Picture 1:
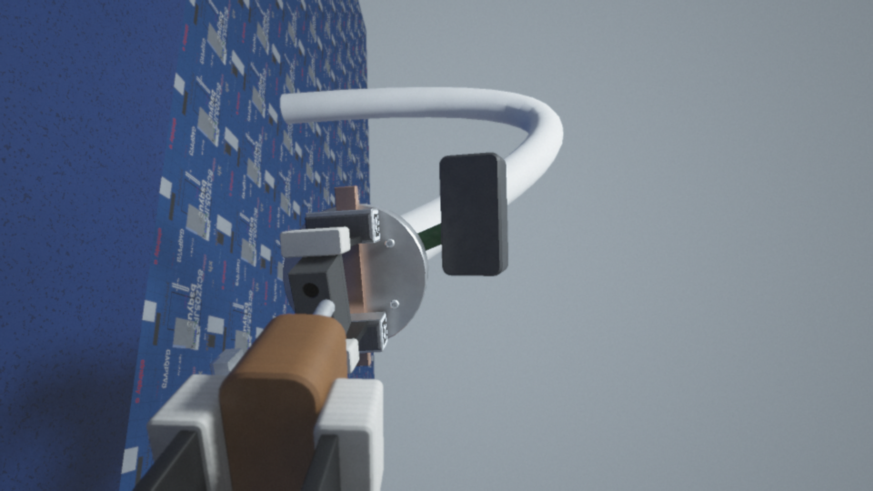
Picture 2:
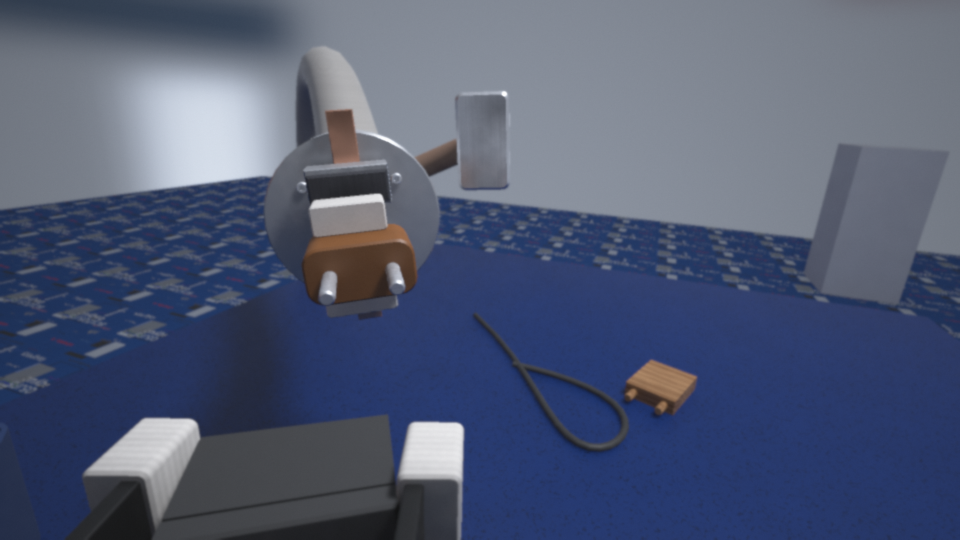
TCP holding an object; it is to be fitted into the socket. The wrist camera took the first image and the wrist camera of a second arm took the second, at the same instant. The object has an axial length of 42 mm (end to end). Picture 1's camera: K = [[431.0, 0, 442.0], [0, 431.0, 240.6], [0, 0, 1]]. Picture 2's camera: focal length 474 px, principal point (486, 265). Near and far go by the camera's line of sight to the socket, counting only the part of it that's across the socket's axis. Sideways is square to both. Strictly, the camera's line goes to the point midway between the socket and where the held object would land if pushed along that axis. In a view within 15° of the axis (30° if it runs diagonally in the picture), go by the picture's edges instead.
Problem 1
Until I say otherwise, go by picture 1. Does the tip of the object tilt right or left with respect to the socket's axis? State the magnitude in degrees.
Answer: 0°

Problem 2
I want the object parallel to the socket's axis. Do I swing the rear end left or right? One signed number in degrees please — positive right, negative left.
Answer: 0

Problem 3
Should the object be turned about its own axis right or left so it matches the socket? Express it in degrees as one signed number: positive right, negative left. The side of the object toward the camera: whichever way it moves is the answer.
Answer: -6

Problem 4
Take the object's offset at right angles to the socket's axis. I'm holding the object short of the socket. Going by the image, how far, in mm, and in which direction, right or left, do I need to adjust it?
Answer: 7.7 mm, left

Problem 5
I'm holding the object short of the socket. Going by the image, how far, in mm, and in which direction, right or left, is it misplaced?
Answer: 7.7 mm, right

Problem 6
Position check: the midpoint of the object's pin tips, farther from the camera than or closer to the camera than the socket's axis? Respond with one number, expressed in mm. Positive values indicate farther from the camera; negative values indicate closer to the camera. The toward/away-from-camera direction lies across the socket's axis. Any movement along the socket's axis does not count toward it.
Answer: -20.9
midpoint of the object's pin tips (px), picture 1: (328, 336)
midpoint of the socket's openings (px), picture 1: (314, 313)
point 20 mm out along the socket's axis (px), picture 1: (297, 341)
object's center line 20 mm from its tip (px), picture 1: (307, 380)
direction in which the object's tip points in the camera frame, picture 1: [0.00, -0.31, 0.95]
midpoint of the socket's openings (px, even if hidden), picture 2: (301, 456)
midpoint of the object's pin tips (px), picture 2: (362, 293)
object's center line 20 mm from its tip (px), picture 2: (361, 271)
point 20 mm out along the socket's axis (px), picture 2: (310, 400)
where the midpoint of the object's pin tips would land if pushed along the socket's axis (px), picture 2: (366, 368)
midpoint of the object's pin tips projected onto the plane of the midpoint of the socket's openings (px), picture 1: (356, 278)
